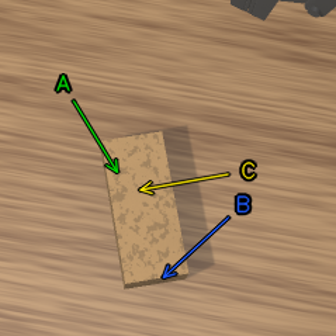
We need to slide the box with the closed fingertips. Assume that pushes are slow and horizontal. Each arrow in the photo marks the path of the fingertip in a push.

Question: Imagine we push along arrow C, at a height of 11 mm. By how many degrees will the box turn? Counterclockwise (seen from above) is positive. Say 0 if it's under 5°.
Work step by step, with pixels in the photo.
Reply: The push goes from (228, 174) to (140, 189).
In the photo, it goes mostly left.
The center of mass is at (143, 209).
The push's line passes above the center of mass.
Pushing left, above the center of mass, turns it counterclockwise.
Answer: 33
